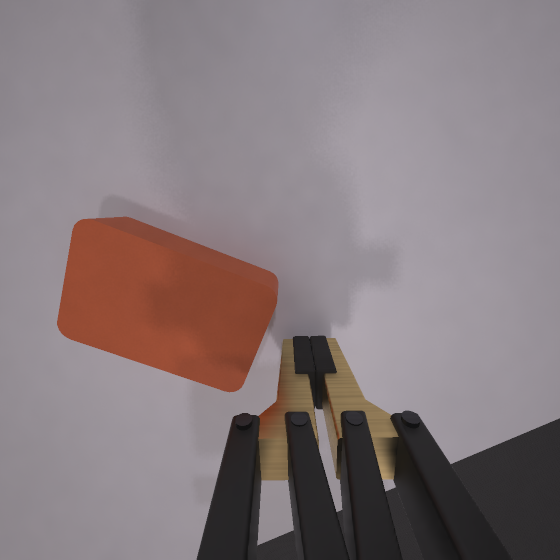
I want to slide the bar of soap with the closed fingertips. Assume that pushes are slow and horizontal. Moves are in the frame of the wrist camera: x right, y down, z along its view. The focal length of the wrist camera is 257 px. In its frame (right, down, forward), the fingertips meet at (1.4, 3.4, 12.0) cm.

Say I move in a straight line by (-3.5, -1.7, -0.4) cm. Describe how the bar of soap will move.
It slides along with almost no turn.

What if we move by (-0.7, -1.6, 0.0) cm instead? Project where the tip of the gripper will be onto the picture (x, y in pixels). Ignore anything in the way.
(295, 319)

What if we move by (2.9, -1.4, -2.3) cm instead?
(393, 333)

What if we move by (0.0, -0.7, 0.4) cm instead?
(308, 336)

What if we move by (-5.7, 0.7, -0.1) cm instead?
(185, 367)
